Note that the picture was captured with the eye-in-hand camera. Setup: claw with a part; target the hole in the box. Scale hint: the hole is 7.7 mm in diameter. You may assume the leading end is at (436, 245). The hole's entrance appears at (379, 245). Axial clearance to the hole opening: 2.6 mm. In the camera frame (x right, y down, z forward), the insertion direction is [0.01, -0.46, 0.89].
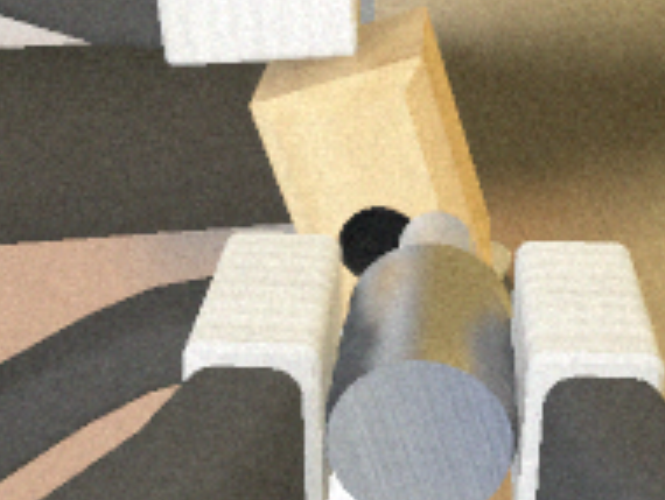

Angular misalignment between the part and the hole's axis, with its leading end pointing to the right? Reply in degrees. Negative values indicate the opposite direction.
1.4

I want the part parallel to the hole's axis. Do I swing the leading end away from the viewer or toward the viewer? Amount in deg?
toward, 3.5°

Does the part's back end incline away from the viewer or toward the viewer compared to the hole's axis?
toward

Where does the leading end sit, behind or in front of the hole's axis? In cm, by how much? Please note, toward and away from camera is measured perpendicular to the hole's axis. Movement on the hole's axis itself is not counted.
in front, 0.16 cm

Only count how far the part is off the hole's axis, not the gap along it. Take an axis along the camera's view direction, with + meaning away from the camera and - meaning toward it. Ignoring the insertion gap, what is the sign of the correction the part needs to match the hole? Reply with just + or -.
+

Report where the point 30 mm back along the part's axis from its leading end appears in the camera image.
(424, 386)

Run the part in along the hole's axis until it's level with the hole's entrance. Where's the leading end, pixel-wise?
(437, 234)
